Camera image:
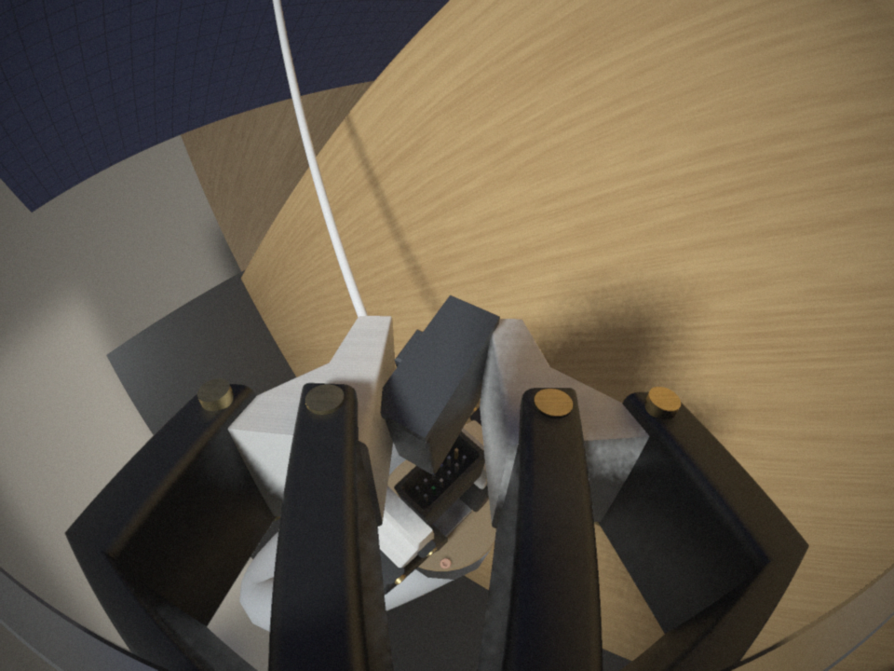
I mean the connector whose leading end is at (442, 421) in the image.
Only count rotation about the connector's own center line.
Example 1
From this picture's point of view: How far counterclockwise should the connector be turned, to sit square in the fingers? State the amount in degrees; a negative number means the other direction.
29

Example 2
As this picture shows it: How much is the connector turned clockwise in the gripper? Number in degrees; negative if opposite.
29

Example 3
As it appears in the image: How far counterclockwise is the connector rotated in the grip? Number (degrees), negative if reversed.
-29

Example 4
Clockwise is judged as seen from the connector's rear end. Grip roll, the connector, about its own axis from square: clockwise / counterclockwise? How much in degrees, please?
29° clockwise
